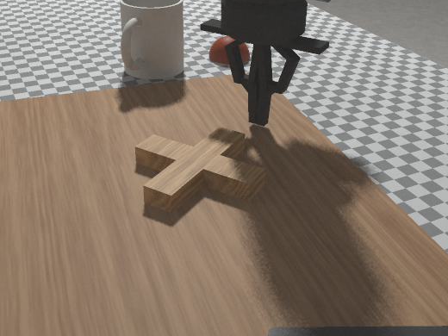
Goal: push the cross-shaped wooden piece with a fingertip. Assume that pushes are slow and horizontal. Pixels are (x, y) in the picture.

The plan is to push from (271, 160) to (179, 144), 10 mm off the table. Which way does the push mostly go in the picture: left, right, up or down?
left

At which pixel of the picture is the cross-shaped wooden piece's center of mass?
(198, 165)

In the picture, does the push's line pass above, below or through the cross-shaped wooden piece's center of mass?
Above it

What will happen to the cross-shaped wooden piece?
It slides, and turns counterclockwise by about 45° (seen from above).
